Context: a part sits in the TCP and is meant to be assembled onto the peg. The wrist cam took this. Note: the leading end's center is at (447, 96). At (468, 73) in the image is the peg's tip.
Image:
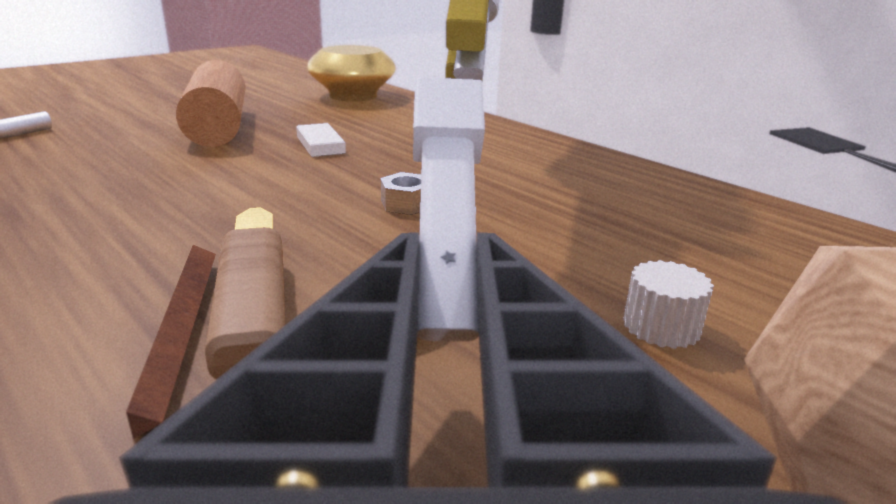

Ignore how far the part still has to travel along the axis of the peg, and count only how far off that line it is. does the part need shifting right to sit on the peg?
yes

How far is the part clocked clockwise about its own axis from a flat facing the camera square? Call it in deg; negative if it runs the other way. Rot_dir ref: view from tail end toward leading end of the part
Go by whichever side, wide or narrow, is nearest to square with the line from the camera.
3

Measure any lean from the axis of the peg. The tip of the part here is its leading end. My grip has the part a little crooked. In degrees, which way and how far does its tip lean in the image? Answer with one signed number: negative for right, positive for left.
6°

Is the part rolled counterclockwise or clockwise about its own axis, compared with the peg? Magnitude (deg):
Clockwise, 3 degrees

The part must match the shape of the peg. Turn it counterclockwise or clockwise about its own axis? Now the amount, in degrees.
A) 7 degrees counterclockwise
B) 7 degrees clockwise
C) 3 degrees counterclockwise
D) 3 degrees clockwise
C

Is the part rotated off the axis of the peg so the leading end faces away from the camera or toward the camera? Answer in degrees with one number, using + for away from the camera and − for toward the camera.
-8

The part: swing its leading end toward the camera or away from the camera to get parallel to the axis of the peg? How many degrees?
Away, 8 degrees

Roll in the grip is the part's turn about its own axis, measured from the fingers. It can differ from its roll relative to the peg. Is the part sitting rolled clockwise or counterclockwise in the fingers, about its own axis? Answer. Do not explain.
Clockwise
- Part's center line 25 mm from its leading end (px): (447, 164)
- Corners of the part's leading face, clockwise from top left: (415, 76), (482, 79), (478, 115), (414, 113)
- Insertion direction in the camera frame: [0.09, -0.74, 0.66]
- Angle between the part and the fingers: 29 degrees
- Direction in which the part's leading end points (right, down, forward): [0.00, -0.83, 0.55]
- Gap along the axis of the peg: 12.7 mm
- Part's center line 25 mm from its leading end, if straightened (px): (439, 154)
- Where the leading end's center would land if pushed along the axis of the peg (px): (451, 71)
